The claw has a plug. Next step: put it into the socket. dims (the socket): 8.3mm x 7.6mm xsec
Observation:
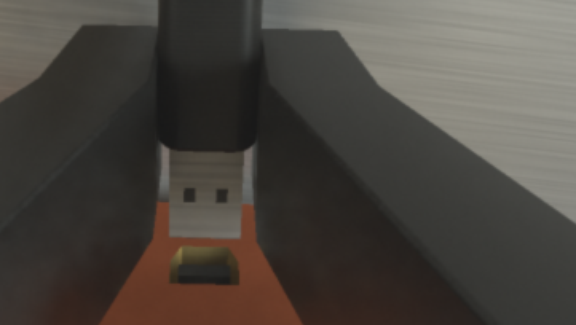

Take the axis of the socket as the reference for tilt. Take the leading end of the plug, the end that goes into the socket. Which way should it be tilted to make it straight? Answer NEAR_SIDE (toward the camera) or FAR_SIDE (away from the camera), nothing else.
FAR_SIDE
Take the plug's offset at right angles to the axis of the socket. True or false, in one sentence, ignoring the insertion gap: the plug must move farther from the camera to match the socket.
True, it must move farther from the camera.
